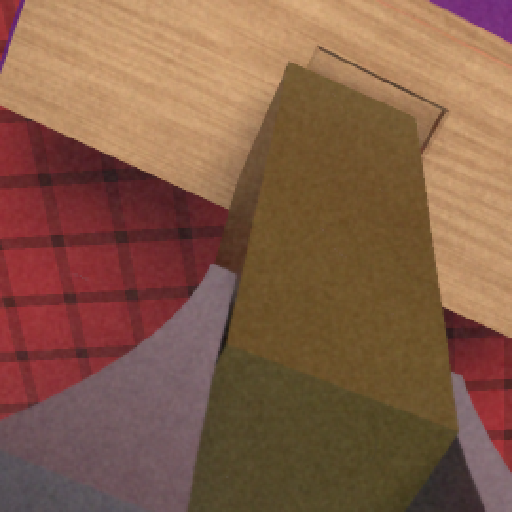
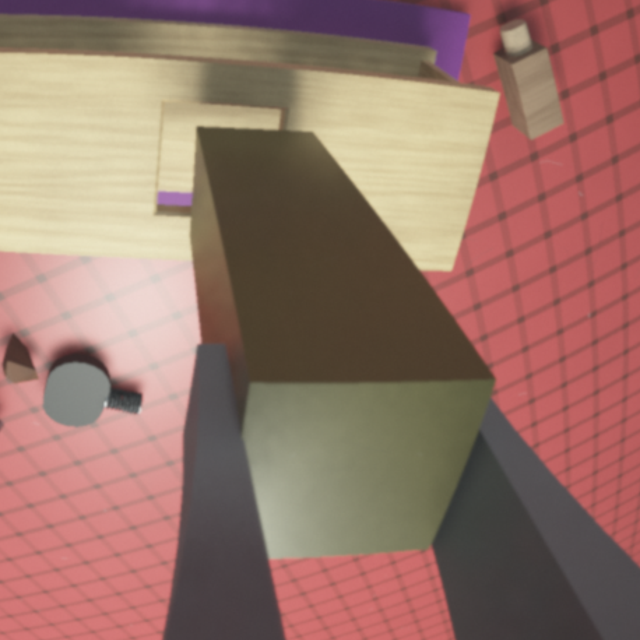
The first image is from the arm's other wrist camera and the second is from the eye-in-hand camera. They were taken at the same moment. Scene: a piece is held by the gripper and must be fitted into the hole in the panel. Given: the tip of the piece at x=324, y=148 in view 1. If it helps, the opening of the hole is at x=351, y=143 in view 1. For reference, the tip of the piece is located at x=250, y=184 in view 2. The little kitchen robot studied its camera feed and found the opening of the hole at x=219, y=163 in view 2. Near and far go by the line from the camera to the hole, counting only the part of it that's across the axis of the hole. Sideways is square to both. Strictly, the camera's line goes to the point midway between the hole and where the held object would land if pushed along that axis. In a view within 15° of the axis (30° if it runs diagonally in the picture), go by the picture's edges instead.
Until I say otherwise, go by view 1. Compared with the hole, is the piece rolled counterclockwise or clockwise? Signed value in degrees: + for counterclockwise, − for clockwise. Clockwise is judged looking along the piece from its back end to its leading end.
2
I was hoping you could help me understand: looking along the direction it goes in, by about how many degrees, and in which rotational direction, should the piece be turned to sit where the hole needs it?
2° clockwise
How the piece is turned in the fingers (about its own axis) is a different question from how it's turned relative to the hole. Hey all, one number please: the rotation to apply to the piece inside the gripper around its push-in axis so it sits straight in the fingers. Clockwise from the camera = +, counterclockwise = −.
2°
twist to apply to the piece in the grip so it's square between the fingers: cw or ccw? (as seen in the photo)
cw
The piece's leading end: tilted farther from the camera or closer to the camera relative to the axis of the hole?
Closer
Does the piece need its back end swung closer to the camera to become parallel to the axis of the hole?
Yes
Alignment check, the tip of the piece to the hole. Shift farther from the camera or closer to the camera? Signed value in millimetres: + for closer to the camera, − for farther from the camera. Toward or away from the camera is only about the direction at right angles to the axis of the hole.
-2.4
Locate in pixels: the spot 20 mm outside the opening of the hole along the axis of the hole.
x=351, y=173
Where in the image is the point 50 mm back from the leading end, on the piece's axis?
x=314, y=269
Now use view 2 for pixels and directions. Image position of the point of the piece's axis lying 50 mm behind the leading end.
x=287, y=283
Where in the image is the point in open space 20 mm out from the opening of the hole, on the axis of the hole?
x=229, y=197
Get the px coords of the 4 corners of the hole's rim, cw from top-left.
x=164, y=102, x=286, y=110, x=269, y=218, x=156, y=212
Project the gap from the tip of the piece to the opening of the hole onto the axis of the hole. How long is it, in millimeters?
12.2 mm
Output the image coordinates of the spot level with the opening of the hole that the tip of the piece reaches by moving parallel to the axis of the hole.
x=243, y=164
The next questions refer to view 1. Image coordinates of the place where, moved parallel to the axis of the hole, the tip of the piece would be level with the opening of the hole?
x=326, y=132
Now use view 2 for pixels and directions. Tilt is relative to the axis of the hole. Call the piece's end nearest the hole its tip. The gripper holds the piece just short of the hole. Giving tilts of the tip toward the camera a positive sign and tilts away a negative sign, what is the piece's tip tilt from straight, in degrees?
-5°
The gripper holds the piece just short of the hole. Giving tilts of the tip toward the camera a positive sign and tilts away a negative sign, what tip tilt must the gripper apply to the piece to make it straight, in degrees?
+5°
